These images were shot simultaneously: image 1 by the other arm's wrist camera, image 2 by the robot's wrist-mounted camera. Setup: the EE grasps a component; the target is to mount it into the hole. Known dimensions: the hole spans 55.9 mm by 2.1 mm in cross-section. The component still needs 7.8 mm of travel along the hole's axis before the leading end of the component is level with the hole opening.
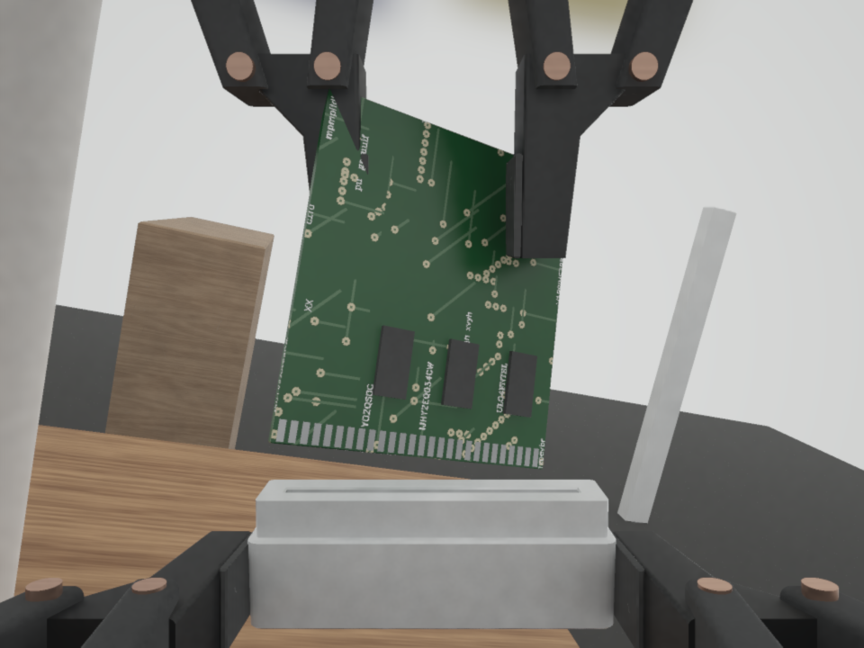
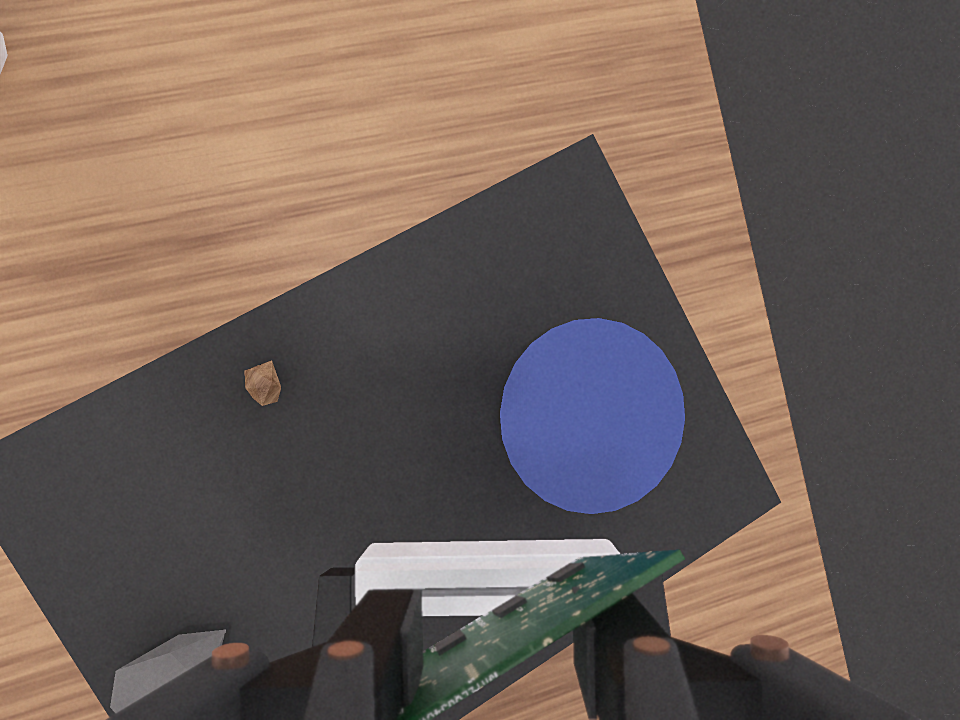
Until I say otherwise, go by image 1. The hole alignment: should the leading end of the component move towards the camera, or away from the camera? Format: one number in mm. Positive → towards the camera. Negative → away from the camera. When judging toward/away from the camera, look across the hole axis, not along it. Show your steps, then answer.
Image 1: leading end at [419, 457], hole at [431, 489]
Image 2: leading end at [479, 621], hole at [489, 591]
Let g be the gap along the axis, d the offset away from image 1's camera, and s the offset to the right in image 1
s ≈ -2.3 mm
In image 1 it looks 5.8 mm out along the axis: 0.93 g + 0.35 d = 5.8
In image 2 it looks 6.4 mm out along the axis: 0.28 g - 0.96 d - 0.04 s = 6.4
Solving: g = 7.8 mm, d = -4.3 mm
Final answer: -4.3

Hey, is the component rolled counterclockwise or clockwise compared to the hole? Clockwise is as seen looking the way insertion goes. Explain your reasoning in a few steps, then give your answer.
Across its leading end, its midline runs from [273, 443] to [536, 468]
Matched to the hole, that would run from [273, 438] to [565, 476]
So it's rolled about 27° counterclockwise
Final answer: Counterclockwise

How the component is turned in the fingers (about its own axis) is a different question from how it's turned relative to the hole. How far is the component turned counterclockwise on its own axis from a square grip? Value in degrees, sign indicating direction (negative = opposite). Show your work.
Across its leading end, its midline runs from [273, 443] to [536, 468]
Square in the fingers, that would run from [274, 438] to [566, 476]
So it's rolled about 28° counterclockwise
Final answer: +28

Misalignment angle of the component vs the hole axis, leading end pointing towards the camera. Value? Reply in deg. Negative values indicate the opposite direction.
+14

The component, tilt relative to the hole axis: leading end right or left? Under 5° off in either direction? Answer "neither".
Left

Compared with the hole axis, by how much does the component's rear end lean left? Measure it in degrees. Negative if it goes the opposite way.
-7
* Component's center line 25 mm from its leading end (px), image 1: [436, 323]
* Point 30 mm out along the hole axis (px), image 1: [431, 334]
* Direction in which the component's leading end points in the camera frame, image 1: [-0.13, 0.98, -0.15]
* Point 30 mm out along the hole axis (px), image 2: [489, 636]
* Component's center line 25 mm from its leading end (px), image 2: [493, 630]
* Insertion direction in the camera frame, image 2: [0.02, 0.04, 1.00]
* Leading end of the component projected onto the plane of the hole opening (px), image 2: [480, 610]
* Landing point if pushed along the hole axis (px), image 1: [419, 498]

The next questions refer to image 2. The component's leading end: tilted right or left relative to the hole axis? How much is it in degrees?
6° left

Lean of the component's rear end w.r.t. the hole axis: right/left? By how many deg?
6° right
